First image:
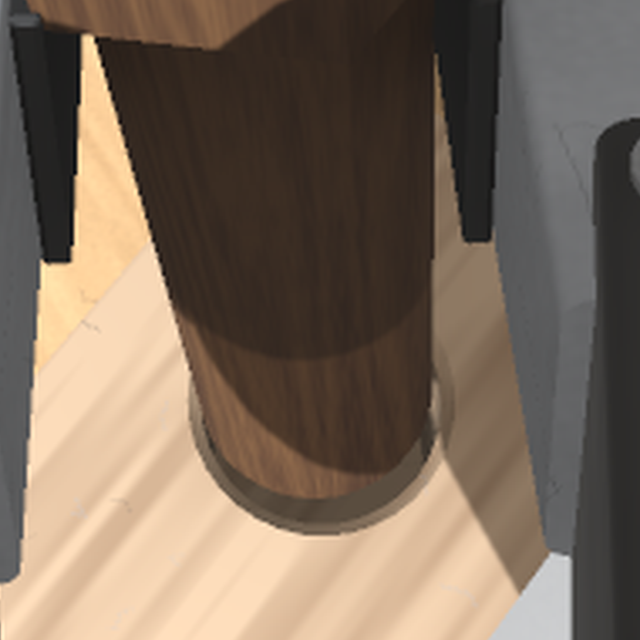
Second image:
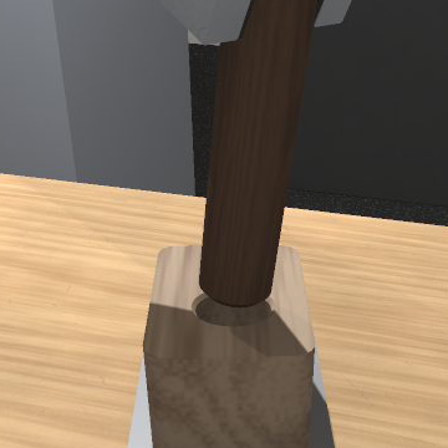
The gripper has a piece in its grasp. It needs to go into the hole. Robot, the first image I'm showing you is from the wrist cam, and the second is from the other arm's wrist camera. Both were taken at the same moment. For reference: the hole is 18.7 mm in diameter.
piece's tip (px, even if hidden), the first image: (316, 389)
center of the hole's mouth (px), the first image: (321, 397)
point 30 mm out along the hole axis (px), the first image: (326, 306)
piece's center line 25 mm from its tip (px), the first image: (299, 266)
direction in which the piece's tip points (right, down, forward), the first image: [0.06, 0.52, 0.85]
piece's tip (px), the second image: (234, 292)
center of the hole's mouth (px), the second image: (233, 305)
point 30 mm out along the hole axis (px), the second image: (231, 185)
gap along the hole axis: 3.5 mm
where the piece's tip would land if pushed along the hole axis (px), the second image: (234, 305)
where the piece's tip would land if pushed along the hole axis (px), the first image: (316, 398)
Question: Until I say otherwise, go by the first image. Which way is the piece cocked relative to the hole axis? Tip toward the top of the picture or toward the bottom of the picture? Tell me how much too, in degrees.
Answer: down, 7°
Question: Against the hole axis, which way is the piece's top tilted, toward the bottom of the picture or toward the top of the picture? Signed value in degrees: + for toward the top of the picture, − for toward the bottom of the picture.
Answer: +7
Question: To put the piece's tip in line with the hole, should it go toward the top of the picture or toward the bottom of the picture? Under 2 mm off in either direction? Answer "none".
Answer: none
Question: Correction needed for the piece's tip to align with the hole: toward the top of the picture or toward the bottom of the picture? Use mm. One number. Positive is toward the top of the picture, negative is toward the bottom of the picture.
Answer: 0.0
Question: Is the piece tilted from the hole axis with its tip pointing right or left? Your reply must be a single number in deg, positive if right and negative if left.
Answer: +3
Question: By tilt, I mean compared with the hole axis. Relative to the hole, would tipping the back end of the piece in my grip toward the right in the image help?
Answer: Yes
